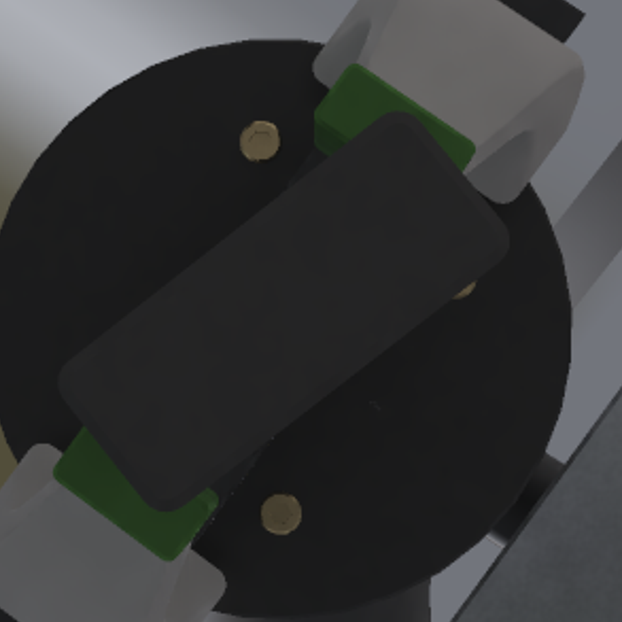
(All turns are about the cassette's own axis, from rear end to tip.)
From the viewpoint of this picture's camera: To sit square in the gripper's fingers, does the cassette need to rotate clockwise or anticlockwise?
Anticlockwise
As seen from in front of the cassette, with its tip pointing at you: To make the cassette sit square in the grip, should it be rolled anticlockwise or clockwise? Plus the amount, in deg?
16° anticlockwise
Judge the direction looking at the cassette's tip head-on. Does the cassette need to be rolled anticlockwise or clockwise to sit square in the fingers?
Anticlockwise
